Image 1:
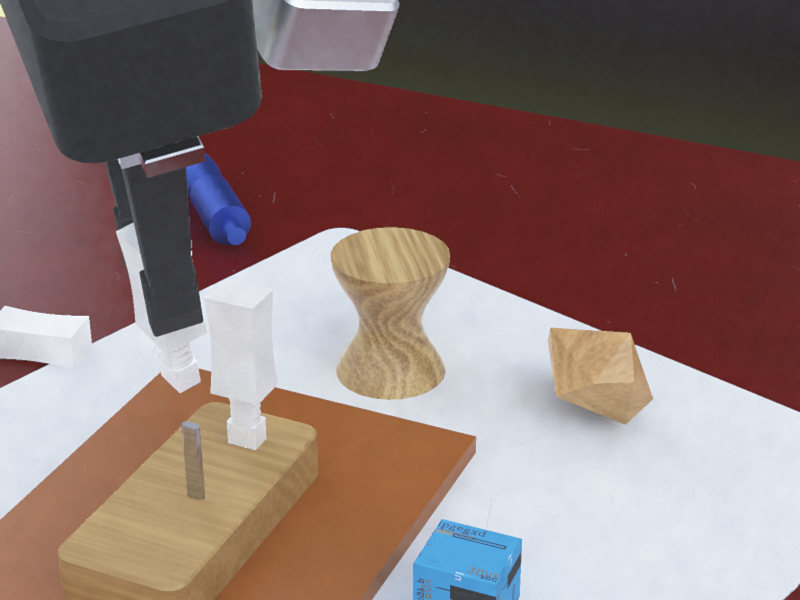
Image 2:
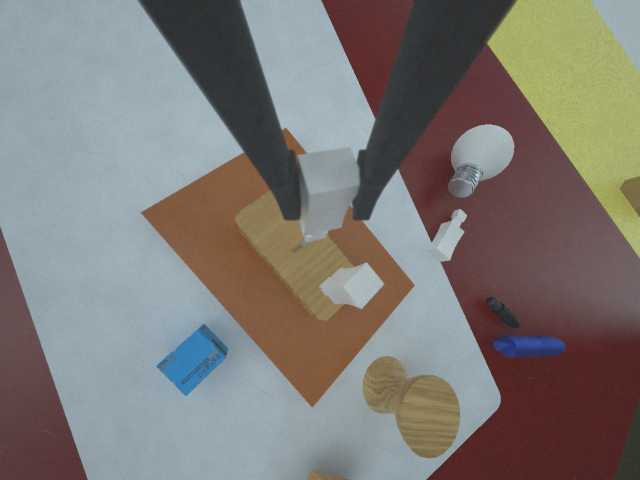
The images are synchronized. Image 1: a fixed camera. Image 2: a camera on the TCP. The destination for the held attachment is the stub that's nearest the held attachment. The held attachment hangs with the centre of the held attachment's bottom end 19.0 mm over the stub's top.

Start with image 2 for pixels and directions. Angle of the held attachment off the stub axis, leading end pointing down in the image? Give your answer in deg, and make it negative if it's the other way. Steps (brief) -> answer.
Leading end at (314, 233)
50 mm back along its center line: (325, 189)
If it were straight, that would be at (347, 206)
The difference has a component of 15.7 px up in the image
At about 2.41 px/mm, that's 15.7 / 2.41 = 6.5 mm
Its tail end leans asin(6.5 / 50) = 7° that way, so its leading end points down in the image
Answer: 7
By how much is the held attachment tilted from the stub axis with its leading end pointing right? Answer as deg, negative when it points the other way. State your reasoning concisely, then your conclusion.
Leading end at (314, 233)
50 mm back along its center line: (325, 189)
If it were straight, that would be at (347, 206)
The difference has a component of 21.0 px left
At about 2.4 px/mm, that's 21.0 / 2.4 = 8.8 mm
Its tail end leans asin(8.8 / 50) = 10° that way, so its leading end points right
Answer: 10
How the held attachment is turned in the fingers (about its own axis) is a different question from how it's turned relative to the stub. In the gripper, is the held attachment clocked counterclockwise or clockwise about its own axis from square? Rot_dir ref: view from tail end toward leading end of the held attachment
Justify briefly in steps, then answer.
Across its leading end, its midline runs from (304, 236) to (323, 231)
Square in the fingers, that would run from (303, 233) to (324, 234)
So it's rolled about 17° counterclockwise
Answer: Counterclockwise
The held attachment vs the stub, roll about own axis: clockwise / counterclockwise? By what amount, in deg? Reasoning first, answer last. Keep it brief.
Across its leading end, its midline runs from (304, 236) to (323, 231)
Matched to the stub, that would run from (306, 240) to (321, 227)
So it's rolled about 27° clockwise
Answer: 27° clockwise
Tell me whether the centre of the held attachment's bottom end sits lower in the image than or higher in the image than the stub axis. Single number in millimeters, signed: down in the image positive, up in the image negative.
-1.9
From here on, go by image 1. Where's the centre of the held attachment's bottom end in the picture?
(181, 378)
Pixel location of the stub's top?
(190, 425)
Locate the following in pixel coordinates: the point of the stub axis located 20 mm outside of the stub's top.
(187, 376)
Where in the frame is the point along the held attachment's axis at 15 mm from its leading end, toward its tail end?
(174, 346)
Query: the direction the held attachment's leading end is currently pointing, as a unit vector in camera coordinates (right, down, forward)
[0.05, 0.75, 0.66]
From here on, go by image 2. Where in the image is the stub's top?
(305, 242)
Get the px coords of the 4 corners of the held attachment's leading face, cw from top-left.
(302, 229), (321, 224), (325, 238), (306, 242)
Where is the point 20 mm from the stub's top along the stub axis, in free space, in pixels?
(313, 236)
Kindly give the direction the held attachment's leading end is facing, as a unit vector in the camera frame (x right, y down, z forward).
[-0.13, 0.32, 0.94]
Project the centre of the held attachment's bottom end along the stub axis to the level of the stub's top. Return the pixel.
(306, 239)
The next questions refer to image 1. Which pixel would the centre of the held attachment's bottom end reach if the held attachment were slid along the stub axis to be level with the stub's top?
(184, 425)
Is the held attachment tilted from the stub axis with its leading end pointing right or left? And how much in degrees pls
5° right
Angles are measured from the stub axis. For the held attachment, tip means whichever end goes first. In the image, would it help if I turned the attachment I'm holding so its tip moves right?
No
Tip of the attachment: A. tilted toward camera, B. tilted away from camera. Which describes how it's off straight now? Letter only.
B
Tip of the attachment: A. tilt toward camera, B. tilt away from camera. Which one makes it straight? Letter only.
A
